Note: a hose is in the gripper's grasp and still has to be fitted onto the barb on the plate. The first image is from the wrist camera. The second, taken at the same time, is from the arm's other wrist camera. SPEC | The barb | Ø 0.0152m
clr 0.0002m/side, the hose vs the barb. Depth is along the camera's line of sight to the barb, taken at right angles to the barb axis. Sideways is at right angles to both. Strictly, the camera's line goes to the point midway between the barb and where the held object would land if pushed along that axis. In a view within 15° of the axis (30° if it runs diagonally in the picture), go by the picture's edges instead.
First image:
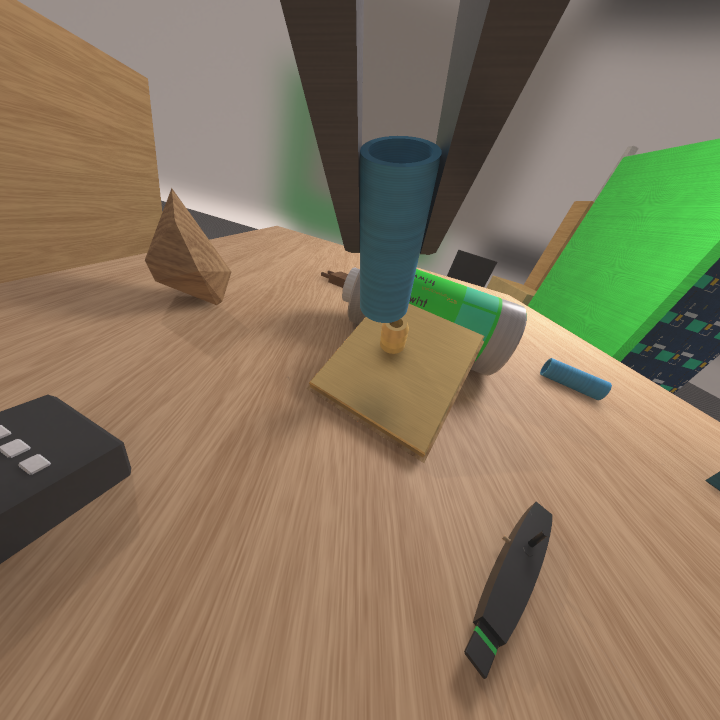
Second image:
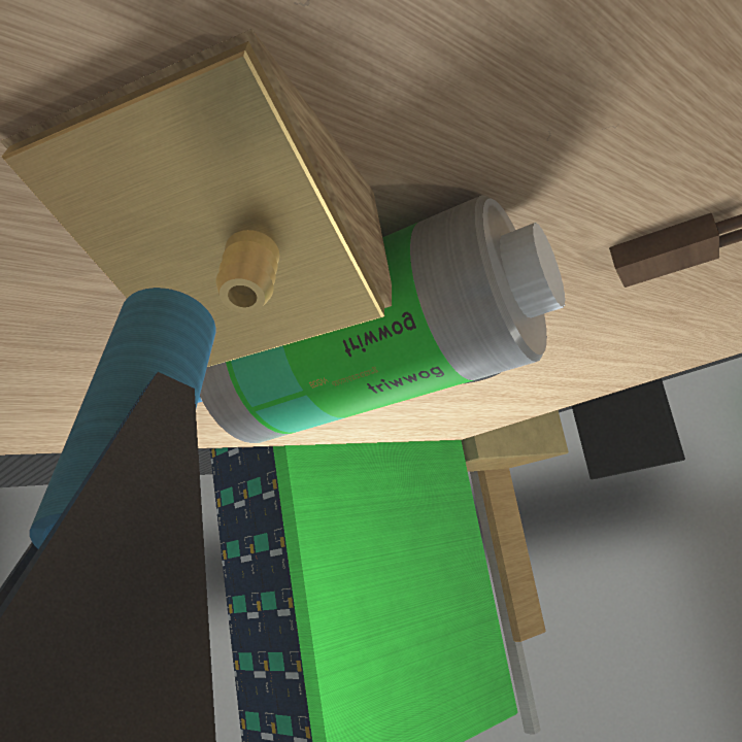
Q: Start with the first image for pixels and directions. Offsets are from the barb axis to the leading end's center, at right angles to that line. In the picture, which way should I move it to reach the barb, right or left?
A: right

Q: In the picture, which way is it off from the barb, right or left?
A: left

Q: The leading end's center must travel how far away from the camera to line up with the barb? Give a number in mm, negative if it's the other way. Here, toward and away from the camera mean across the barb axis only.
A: 18.5

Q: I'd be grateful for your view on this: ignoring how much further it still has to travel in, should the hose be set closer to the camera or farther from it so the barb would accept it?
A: farther
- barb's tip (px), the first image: (396, 322)
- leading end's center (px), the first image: (383, 305)
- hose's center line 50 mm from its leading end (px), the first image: (399, 155)
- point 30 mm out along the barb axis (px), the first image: (404, 276)
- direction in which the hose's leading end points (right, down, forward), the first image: [0.01, 0.55, 0.84]
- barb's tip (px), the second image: (242, 296)
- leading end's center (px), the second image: (169, 322)
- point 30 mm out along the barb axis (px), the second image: (222, 382)
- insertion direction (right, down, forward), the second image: [0.01, -0.73, 0.68]
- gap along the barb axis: 29.3 mm
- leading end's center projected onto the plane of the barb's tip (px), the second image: (196, 239)
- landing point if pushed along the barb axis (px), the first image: (379, 348)

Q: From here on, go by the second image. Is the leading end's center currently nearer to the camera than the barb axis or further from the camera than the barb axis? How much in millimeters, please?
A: nearer, 13.6 mm

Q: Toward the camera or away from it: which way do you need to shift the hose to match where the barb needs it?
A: Away

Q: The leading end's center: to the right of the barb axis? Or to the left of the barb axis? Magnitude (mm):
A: left, 14.3 mm

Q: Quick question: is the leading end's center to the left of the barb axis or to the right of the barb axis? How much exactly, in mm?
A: left, 14.3 mm
